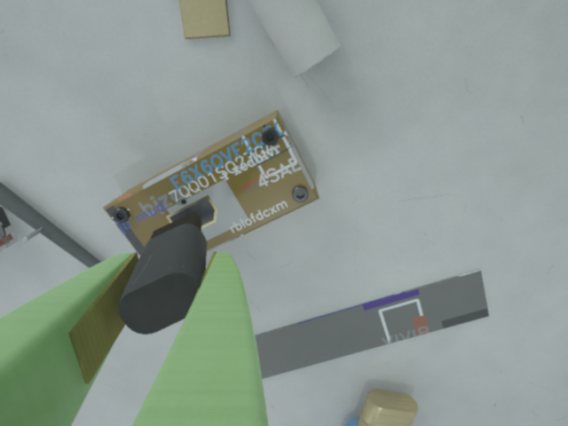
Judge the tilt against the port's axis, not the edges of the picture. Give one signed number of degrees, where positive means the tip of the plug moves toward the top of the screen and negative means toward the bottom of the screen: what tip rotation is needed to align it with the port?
3
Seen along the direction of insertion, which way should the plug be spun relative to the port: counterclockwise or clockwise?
It should be spun counterclockwise.
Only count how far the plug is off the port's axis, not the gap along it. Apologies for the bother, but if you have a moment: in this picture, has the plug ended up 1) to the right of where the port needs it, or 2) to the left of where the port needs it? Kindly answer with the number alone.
2
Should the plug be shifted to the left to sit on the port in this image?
No
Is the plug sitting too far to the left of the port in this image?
Yes
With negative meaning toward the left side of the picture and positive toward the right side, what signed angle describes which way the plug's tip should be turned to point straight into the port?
+11°
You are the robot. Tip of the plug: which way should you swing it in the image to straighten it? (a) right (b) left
a
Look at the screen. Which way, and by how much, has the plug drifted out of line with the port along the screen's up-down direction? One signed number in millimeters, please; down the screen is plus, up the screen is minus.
+1.5 mm
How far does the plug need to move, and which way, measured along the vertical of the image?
1.5 mm toward the top
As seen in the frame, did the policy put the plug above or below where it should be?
Below
